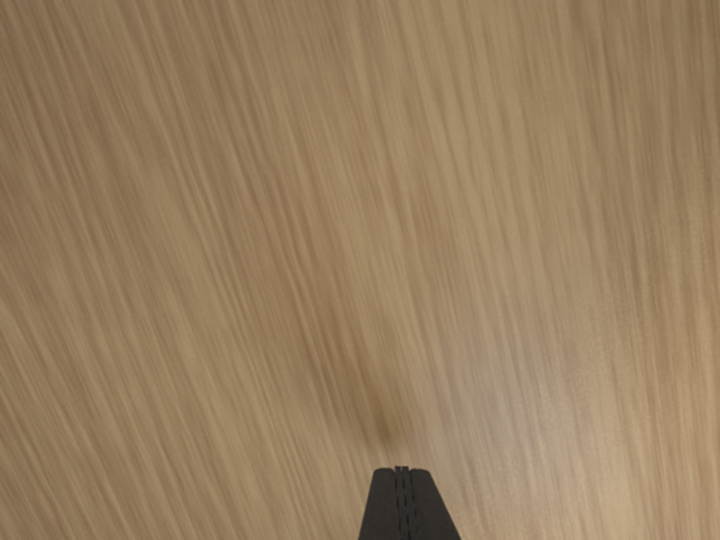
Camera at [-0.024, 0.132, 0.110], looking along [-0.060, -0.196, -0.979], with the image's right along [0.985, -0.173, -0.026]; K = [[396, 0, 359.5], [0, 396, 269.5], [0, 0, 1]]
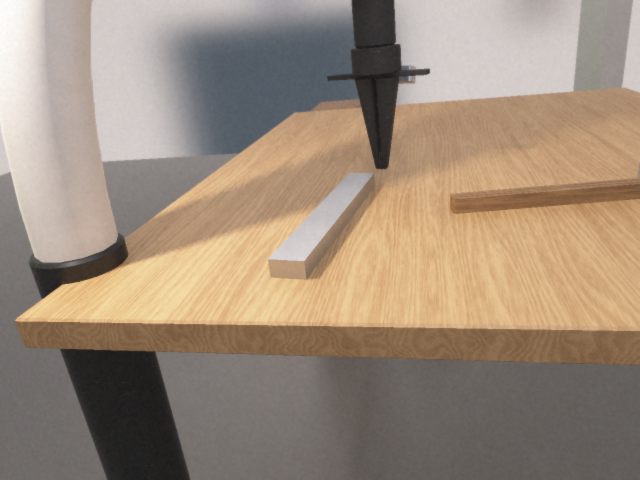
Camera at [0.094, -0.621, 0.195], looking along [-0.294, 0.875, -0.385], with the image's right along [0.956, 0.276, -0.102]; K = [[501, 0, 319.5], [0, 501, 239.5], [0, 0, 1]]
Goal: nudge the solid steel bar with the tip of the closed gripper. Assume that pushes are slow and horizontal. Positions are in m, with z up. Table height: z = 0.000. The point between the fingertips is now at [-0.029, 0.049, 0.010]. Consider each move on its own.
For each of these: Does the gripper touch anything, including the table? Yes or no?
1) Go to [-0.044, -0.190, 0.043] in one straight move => Yes
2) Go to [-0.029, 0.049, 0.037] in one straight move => No
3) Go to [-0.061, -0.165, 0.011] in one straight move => Yes
